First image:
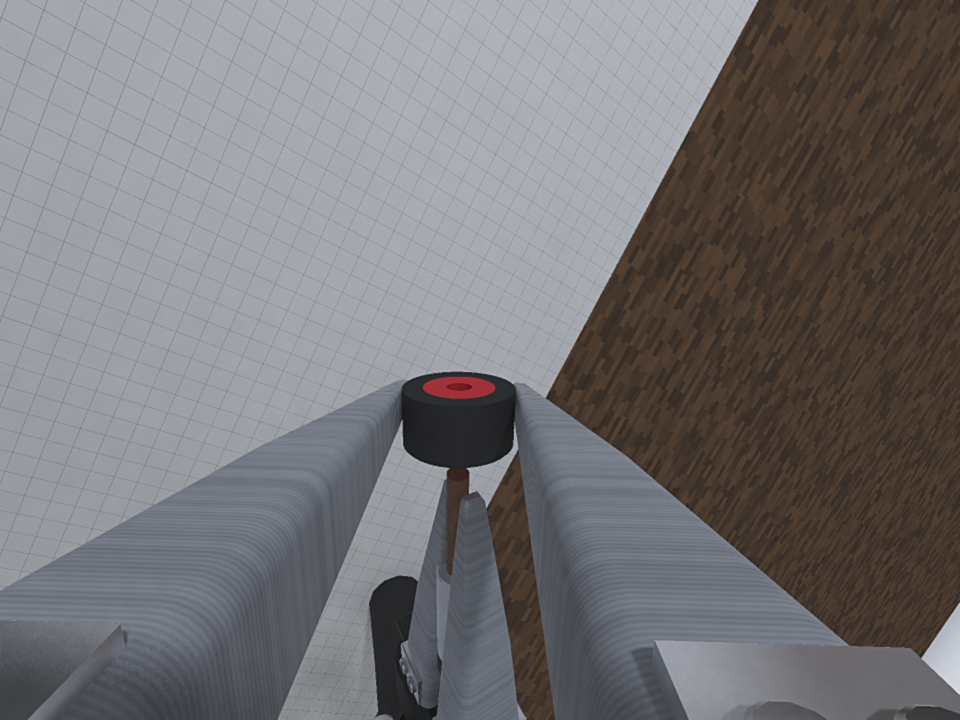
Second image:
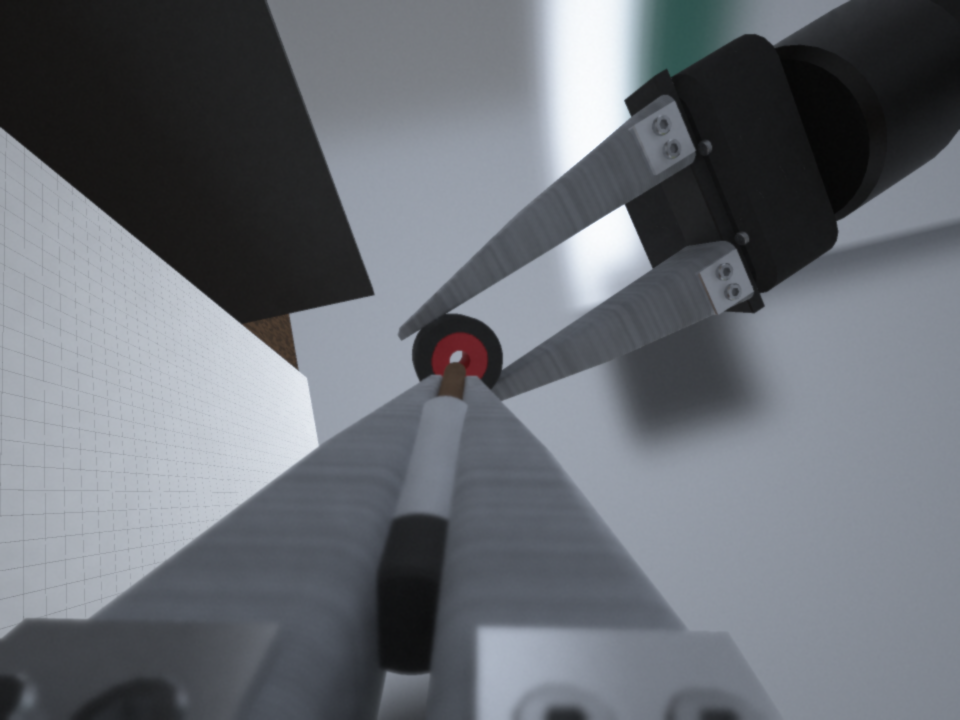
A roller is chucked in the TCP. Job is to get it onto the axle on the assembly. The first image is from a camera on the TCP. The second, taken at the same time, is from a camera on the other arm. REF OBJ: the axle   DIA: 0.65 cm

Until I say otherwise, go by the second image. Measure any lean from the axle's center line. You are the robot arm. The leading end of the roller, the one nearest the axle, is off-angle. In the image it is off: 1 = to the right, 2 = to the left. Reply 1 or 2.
1
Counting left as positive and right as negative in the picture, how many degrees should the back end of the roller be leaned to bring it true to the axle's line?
-10°
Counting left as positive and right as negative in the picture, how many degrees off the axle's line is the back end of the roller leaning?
10°
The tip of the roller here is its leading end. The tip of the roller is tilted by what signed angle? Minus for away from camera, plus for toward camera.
+8°
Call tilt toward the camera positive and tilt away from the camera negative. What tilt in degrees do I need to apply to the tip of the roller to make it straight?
-8°
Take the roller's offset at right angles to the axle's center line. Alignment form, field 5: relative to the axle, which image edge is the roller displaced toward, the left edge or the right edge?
Right edge
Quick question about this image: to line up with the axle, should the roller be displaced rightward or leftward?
It should be displaced leftward.
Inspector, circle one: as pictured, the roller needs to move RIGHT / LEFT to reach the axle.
Left
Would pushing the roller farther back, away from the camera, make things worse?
No
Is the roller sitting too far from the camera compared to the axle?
No
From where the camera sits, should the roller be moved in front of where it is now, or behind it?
behind
